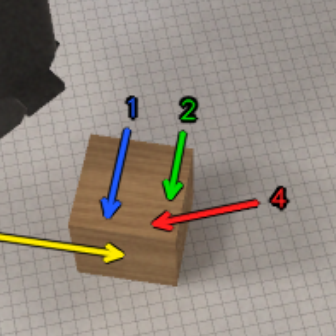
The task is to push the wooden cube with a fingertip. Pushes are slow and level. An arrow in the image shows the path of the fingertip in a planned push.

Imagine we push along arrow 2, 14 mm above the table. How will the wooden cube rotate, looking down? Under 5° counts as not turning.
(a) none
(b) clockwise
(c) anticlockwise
b
